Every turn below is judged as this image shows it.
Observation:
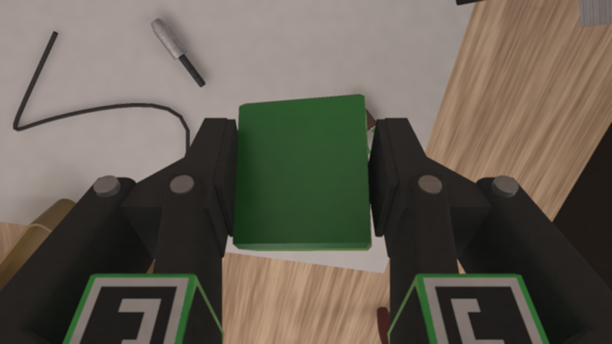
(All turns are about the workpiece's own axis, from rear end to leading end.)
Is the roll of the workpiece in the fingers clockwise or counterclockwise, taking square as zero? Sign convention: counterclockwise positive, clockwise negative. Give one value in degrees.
11
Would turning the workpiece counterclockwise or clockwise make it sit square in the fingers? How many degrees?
Clockwise, 11°
